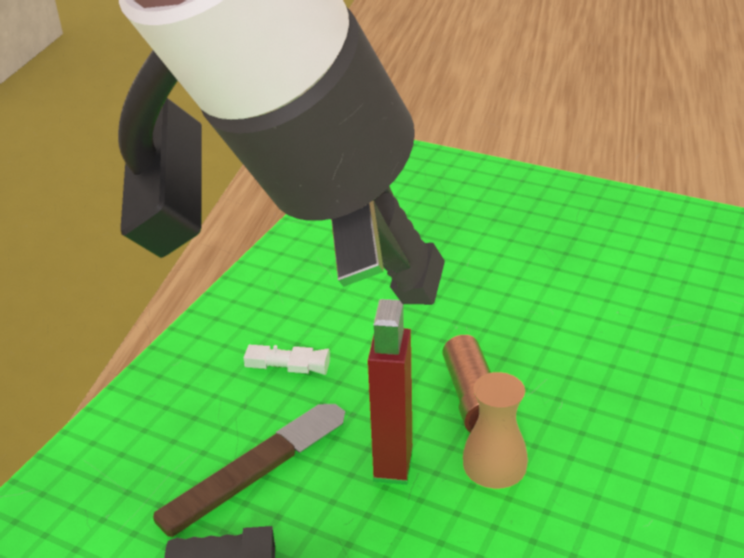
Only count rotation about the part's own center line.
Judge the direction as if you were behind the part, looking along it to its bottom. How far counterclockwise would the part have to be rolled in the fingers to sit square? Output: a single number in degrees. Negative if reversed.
23

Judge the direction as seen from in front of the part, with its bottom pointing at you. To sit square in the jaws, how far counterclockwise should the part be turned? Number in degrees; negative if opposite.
-23

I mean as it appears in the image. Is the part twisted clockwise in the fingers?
yes

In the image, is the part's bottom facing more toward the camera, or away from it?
away
